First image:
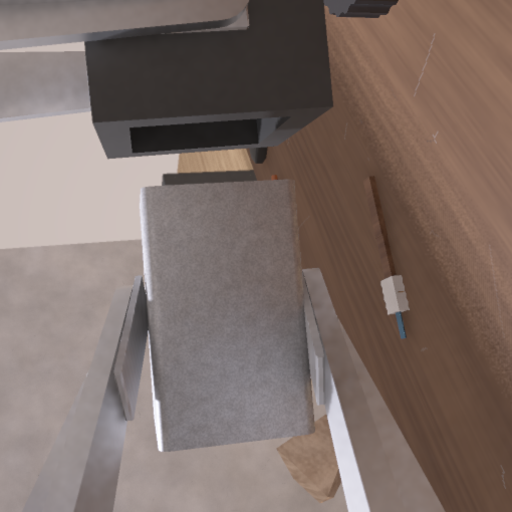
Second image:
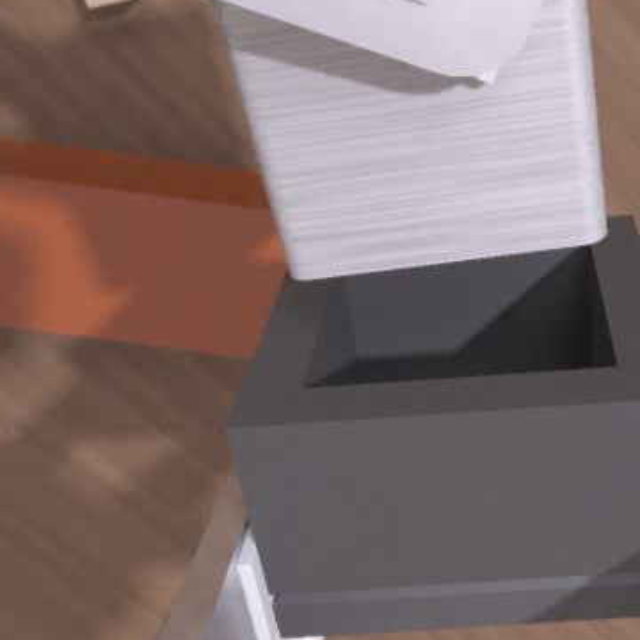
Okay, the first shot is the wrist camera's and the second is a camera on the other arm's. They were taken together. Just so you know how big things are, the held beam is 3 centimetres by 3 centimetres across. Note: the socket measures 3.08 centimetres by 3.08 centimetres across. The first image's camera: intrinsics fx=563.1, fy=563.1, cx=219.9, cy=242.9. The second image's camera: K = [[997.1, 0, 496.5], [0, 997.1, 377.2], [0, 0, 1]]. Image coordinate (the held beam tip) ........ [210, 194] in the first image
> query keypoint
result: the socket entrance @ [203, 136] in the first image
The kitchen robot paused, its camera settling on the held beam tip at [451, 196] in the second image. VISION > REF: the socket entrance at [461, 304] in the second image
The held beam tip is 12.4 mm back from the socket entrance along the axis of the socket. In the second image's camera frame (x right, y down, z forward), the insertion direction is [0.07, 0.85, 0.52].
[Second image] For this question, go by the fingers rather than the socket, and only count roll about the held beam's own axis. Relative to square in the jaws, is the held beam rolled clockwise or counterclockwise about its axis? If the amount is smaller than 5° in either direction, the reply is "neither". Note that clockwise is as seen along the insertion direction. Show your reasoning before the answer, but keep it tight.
Across its tip, its midline runs from [311, 215] to [595, 177]
Square in the fingers, that would run from [309, 227] to [590, 167]
So it's rolled about 11° clockwise
=> clockwise
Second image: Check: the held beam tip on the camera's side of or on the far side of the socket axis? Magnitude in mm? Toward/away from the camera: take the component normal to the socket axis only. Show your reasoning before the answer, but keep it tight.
The second image: tip at [451, 196], socket at [461, 304]
The first image: tip at [210, 194], socket at [203, 136]
Let g be the gap along the axis, d the offset away from the second image's camera, and s the offset to the right in the second image
s ≈ 0.1 mm
In the second image it looks 11.2 mm out along the axis: 0.89 g + 0.46 d = 11.2
In the first image it looks 0.3 mm across the axis (right is positive): 1.0 d - 0.06 s = 0.3
Solving: g = 12.4 mm, d = 0.3 mm
=> far side, 0.3 mm
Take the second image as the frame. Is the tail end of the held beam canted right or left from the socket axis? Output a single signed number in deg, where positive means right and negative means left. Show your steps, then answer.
Tip at [451, 196]
10 mm back along its center line: [435, 103]
If it were straight, that would be at [442, 101]
The difference has a component of 7.1 px left
At about 10.14 px/mm, that's 7.1 / 10.14 = 0.7 mm
Its tail end leans asin(0.7 / 10) = 4° that way, so its tip points right
=> -4
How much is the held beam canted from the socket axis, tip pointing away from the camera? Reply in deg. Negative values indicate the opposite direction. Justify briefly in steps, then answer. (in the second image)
Tip at [451, 196]
10 mm back along its center line: [435, 103]
If it were straight, that would be at [442, 101]
The difference has a component of 0.7 px towards the camera
At about 2.89 px/mm, that's 0.7 / 2.89 = 0.2 mm
Its tail end leans asin(0.2 / 10) = 1° that way, so its tip points away from the camera
=> 1
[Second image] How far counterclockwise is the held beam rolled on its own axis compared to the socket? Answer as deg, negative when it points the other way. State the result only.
-1
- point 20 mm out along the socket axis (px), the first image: [212, 229]
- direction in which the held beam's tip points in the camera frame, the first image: [-0.08, -1.00, 0.05]
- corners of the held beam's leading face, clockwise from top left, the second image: [331, 162], [585, 127], [609, 241], [285, 282]
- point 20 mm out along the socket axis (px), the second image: [443, 126]
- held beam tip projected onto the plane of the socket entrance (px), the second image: [462, 303]
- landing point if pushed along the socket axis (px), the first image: [204, 136]
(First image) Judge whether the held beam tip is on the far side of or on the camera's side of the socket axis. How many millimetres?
far side, 0.1 mm
